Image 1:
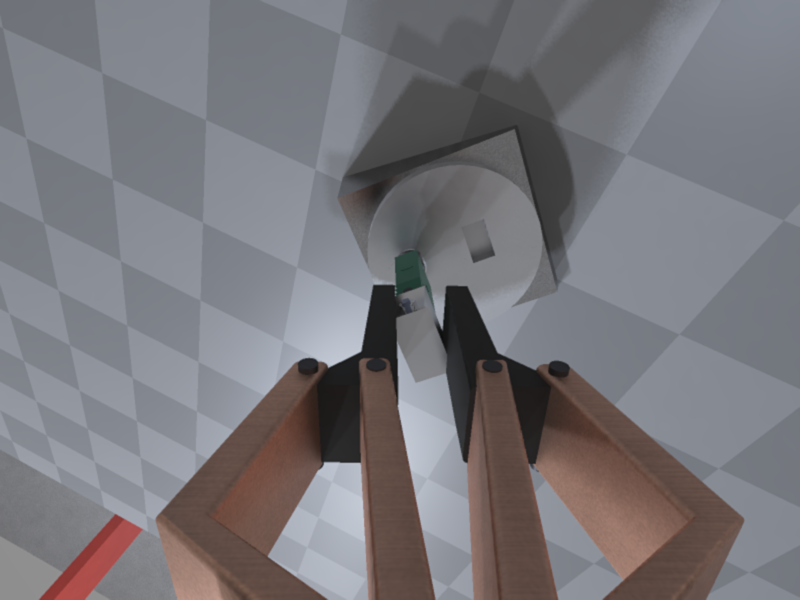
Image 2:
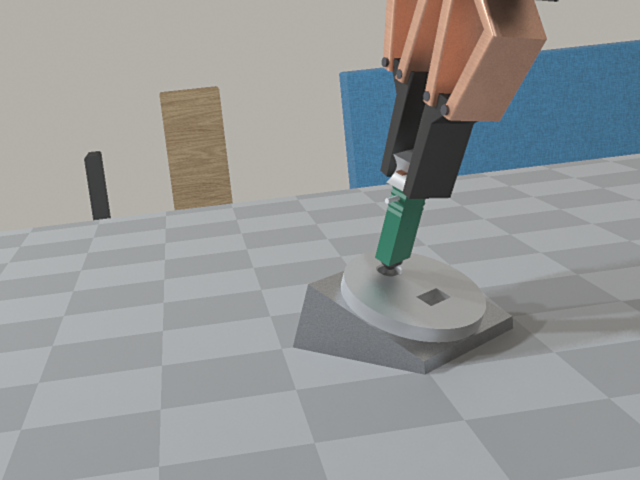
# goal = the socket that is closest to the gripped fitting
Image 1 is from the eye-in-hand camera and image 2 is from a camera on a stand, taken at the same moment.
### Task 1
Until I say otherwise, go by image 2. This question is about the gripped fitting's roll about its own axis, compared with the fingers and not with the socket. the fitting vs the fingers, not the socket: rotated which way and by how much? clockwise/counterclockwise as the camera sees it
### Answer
counterclockwise, 22.4°
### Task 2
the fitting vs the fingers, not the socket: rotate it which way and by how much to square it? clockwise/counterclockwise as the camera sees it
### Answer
clockwise, 22.4°
